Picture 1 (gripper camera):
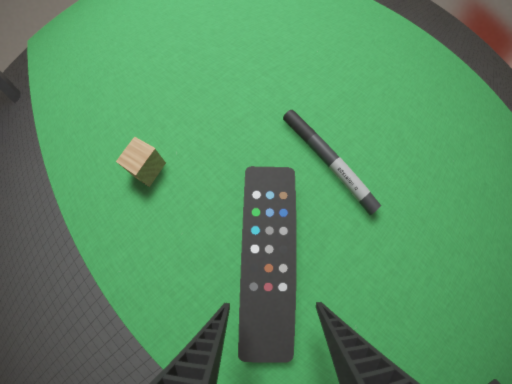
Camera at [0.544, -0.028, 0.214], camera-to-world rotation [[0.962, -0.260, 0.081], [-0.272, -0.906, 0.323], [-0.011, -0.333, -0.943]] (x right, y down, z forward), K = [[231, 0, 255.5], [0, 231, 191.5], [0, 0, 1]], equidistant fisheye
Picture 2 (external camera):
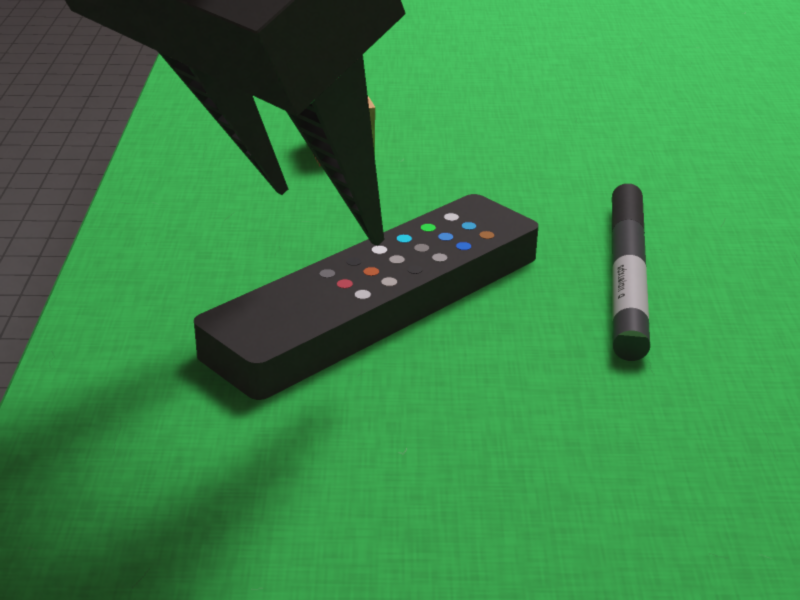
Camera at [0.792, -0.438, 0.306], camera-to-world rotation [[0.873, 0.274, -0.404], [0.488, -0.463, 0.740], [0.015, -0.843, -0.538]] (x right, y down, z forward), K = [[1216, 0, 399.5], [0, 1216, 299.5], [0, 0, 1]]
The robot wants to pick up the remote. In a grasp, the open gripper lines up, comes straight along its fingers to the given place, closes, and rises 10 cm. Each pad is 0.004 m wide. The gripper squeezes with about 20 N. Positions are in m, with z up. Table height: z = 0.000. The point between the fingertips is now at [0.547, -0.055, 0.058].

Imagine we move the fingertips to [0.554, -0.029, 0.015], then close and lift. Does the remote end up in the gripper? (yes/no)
yes
